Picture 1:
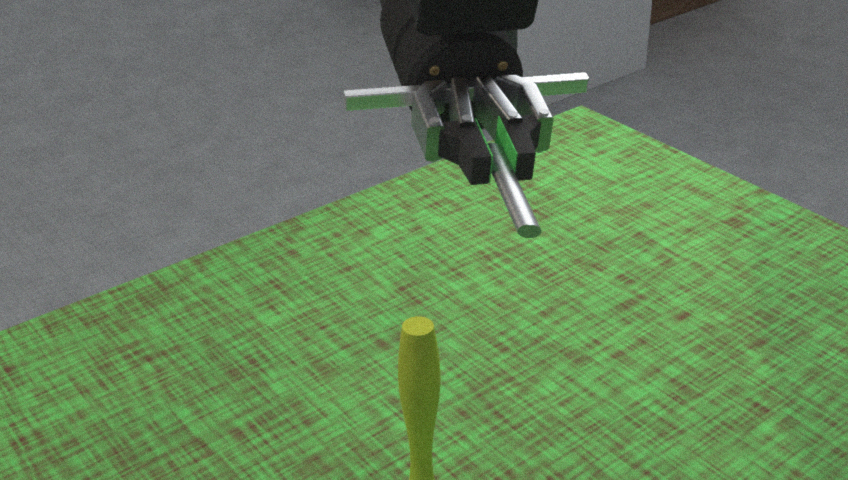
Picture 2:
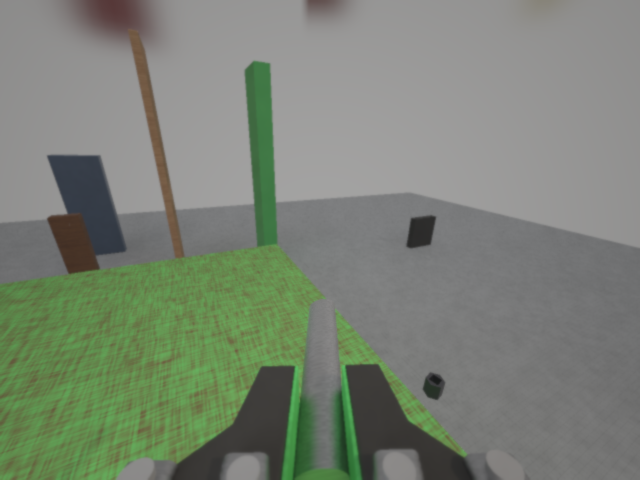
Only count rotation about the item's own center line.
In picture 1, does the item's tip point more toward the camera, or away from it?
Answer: toward

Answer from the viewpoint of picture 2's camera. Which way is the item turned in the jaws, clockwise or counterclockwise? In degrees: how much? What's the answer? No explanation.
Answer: 15° counterclockwise

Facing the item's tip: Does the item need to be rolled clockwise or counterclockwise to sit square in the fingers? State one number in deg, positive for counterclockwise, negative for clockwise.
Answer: +15

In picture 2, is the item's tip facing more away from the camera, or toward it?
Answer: away
